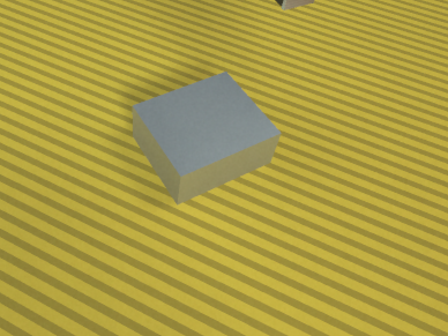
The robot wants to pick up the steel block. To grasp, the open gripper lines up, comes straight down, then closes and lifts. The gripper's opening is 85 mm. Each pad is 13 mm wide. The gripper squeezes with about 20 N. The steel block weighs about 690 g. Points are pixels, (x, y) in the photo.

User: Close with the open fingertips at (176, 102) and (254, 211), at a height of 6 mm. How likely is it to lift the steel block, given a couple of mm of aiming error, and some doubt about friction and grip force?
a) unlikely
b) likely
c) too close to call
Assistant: b
